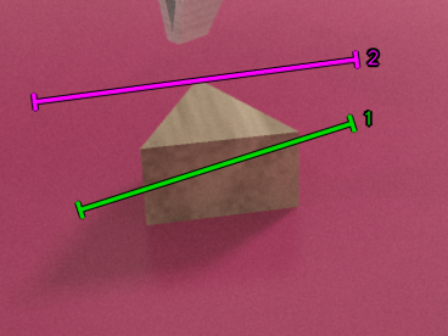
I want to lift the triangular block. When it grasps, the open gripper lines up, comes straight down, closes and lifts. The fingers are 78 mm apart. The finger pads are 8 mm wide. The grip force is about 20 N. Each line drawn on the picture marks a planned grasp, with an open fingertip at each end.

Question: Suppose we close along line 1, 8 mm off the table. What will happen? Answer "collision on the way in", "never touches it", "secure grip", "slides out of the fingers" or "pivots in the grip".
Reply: secure grip
